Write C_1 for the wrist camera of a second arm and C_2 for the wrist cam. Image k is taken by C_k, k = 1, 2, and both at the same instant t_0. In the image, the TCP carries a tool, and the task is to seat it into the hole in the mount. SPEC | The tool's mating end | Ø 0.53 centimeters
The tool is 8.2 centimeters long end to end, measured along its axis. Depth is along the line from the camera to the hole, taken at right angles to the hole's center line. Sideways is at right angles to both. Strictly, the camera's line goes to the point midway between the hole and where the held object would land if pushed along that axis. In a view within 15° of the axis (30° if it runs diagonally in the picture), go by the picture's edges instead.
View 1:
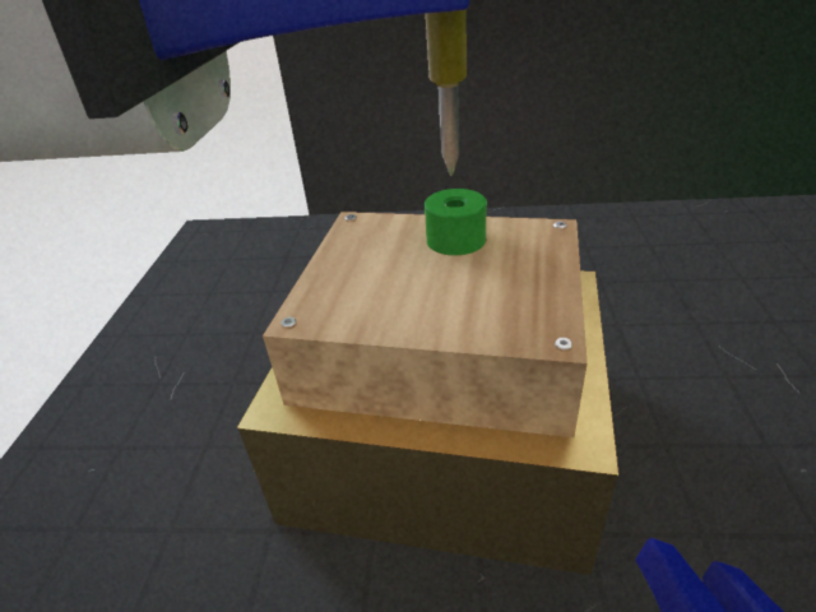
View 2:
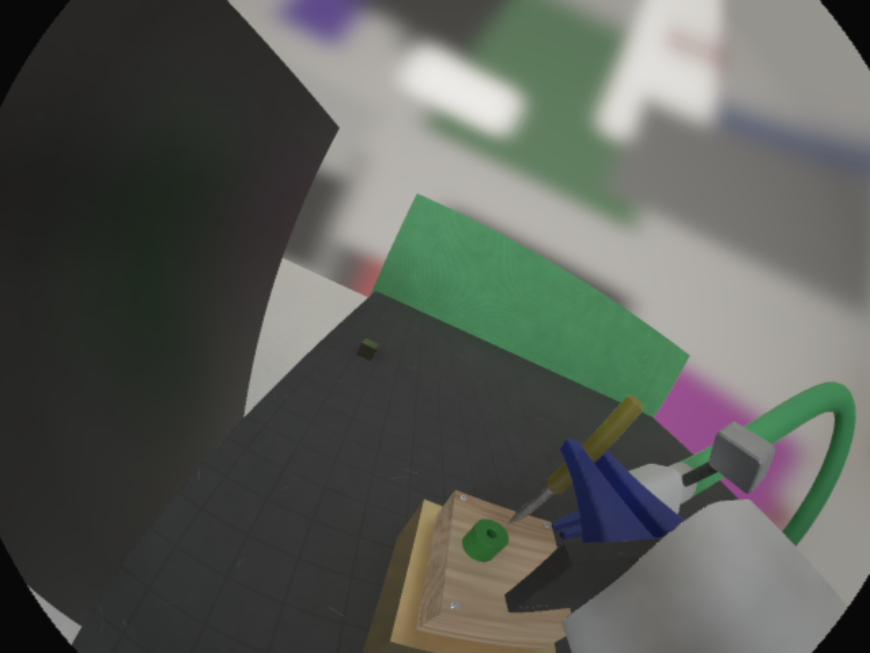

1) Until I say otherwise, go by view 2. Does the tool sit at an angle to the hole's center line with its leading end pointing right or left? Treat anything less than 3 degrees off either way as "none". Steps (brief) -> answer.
Leading end at [508, 523]
50 mm back along its center line: [586, 456]
If it were straight, that would be at [571, 449]
The difference has a component of 16.9 px right
At about 2.25 px/mm, that's 16.9 / 2.25 = 7.5 mm
Its tail end leans asin(7.5 / 50) = 9° that way, so its leading end points left
Answer: left
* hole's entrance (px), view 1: [455, 201]
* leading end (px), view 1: [451, 175]
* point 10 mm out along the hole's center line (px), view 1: [454, 171]
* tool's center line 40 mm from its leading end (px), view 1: [446, 38]
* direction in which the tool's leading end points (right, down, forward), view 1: [0.09, 0.66, 0.74]
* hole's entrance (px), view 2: [492, 532]
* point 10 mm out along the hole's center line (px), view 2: [503, 521]
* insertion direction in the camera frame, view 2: [-0.43, 0.88, 0.21]
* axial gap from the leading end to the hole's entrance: 10.0 mm
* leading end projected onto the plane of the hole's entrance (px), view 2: [497, 535]
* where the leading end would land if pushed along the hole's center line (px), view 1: [452, 205]
